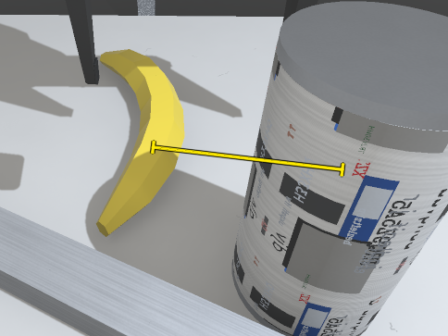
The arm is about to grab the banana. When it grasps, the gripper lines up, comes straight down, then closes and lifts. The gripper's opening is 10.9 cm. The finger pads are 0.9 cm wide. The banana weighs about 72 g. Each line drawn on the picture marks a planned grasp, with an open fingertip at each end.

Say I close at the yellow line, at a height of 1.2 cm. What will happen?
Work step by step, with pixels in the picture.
Open fingertips: (153, 147) and (342, 169)
Way in: a finger hits the banana at (153, 127).
Answer: A finger hits the banana on the way in.
